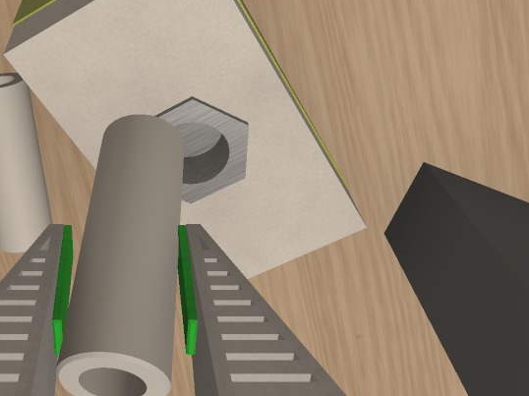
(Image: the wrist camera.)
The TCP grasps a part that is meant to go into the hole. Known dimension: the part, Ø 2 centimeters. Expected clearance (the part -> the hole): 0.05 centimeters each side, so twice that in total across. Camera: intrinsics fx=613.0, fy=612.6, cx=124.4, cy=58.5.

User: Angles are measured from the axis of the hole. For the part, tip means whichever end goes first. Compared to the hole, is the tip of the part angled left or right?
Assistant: Right.
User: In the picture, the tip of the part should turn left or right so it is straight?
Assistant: left
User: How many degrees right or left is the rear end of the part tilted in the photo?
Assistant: 8° left.
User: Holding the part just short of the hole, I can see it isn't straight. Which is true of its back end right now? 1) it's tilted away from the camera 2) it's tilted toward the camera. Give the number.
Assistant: 1
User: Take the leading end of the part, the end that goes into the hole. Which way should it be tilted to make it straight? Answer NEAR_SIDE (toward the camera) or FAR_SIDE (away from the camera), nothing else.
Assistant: FAR_SIDE
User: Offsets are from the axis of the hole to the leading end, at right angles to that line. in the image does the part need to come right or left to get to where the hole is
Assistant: right
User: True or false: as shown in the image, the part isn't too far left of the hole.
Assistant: False
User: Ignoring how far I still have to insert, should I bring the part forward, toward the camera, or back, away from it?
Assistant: I should bring it back.
